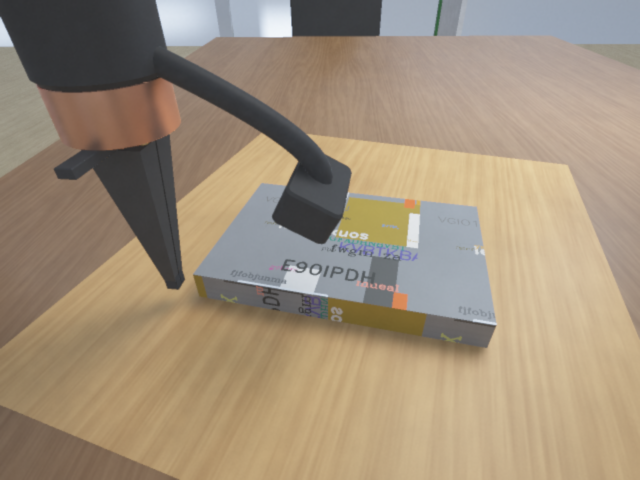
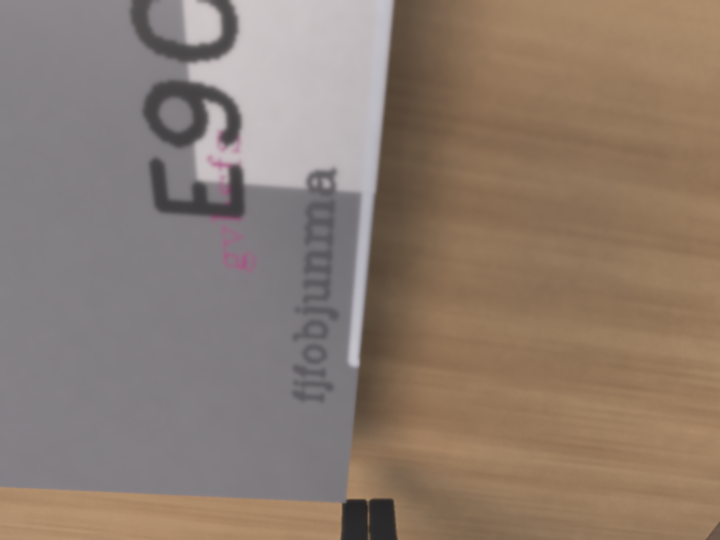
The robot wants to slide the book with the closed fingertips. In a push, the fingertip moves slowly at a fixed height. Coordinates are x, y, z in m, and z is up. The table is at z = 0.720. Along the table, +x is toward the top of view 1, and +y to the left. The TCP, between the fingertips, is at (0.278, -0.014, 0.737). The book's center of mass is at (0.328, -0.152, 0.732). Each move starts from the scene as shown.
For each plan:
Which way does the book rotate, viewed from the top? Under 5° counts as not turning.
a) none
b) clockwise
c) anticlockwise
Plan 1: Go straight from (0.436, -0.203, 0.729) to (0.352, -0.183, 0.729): b
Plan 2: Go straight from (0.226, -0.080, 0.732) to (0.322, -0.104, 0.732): b
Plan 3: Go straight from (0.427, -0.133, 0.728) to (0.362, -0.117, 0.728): c
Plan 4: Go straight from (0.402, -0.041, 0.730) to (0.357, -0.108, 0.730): a
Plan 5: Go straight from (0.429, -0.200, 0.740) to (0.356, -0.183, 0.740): b
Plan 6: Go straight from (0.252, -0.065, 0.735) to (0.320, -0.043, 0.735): b
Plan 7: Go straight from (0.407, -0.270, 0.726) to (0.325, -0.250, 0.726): b
